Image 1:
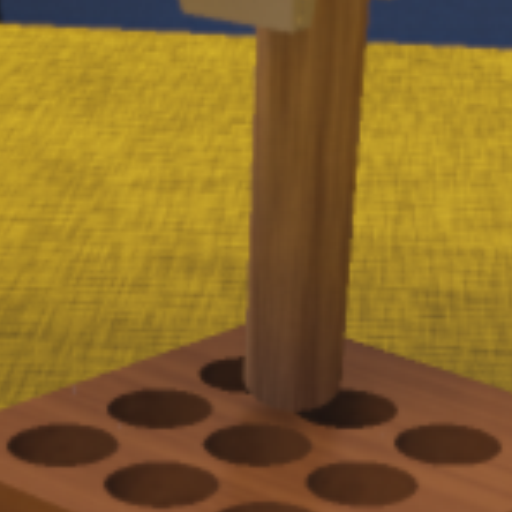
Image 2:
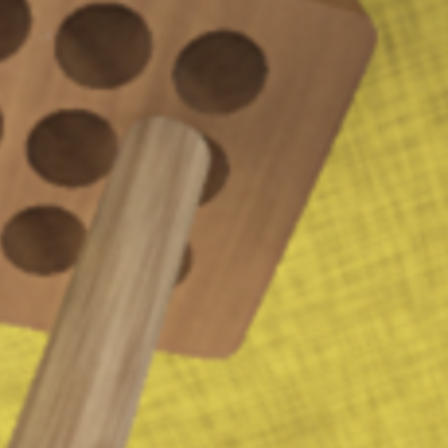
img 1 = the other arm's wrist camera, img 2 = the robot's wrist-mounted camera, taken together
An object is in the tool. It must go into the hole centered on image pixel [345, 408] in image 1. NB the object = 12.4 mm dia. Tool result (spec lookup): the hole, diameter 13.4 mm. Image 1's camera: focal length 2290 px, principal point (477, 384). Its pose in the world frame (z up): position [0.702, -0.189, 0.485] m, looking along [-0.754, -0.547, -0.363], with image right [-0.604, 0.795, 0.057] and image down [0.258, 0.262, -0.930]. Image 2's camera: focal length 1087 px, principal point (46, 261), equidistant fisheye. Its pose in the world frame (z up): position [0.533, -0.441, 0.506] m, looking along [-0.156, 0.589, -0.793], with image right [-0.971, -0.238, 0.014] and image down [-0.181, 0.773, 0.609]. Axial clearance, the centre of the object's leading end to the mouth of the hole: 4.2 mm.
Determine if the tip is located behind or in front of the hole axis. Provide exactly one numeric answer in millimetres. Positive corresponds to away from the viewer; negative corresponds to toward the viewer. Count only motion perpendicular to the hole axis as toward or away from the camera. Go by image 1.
0

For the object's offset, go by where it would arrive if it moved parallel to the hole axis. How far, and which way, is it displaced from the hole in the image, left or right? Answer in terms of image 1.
7 mm left

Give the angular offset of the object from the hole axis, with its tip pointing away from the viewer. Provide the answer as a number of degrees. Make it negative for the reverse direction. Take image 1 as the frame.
20

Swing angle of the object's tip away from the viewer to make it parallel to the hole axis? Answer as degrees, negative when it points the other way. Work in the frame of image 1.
-20
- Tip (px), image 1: (292, 378)
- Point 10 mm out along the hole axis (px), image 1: (348, 335)
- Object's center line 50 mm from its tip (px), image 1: (310, 48)
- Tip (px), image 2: (165, 152)
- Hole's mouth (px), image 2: (183, 172)
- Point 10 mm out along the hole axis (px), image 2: (192, 211)
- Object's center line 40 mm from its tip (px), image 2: (90, 378)
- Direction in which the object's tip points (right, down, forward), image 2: [0.29, -0.71, 0.64]
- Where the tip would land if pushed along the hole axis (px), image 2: (162, 137)
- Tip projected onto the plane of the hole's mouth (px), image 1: (291, 408)

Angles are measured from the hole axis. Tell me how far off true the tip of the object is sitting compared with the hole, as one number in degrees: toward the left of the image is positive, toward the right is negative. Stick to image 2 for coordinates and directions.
-19°
